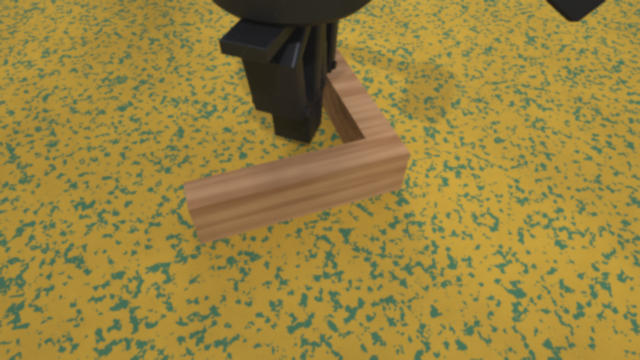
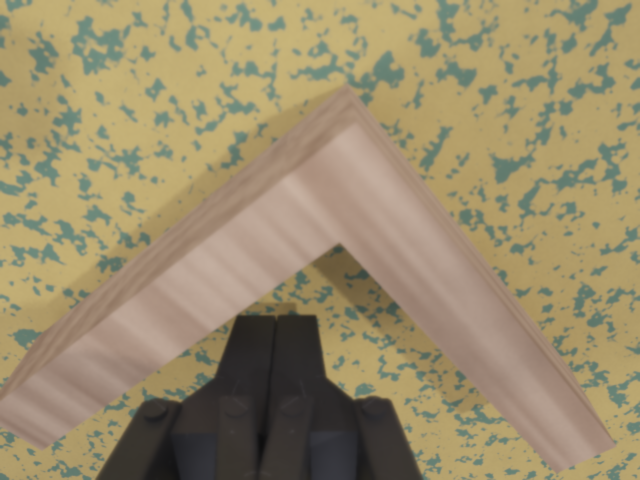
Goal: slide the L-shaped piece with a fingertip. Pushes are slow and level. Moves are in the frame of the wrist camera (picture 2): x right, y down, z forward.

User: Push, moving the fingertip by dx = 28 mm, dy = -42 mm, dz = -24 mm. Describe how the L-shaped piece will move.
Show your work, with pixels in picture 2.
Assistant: The push goes from (278, 347) to (406, 164).
In picture 2, it goes mostly up.
The center of mass is at (320, 298). Projected to the push's height, it's at (320, 285).
The push's line passes through the center of mass.
Pushing up, through the center of mass, slides it with almost no turn.
Answer: It slides along with almost no turn.
